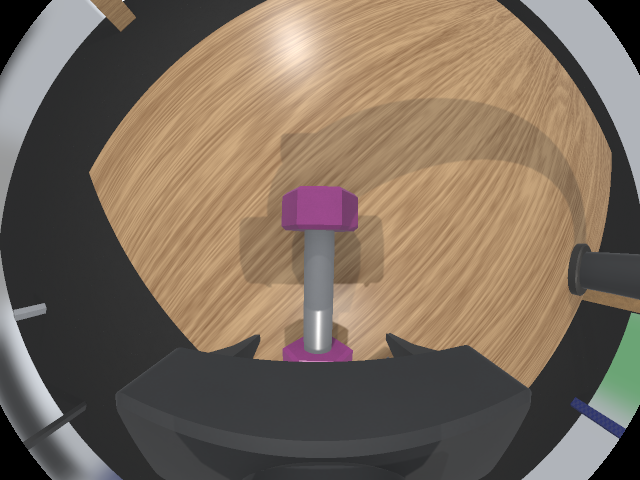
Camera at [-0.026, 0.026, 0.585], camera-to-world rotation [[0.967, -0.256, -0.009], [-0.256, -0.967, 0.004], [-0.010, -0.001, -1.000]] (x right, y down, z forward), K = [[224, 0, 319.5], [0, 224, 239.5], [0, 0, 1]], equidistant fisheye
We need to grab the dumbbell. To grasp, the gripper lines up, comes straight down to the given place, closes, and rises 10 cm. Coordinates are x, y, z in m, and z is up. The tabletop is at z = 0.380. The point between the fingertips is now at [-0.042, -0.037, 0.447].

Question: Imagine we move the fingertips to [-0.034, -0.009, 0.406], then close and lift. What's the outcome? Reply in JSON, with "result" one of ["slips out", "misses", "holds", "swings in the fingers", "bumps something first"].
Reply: {"result": "holds"}

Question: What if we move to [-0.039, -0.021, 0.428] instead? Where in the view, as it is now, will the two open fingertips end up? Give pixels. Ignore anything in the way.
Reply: [263, 307] and [378, 306]

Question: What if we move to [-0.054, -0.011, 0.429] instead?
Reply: [241, 299] and [356, 300]

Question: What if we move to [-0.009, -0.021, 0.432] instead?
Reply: [302, 300] and [418, 295]

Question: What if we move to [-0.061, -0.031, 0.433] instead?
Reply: [239, 327] and [353, 329]
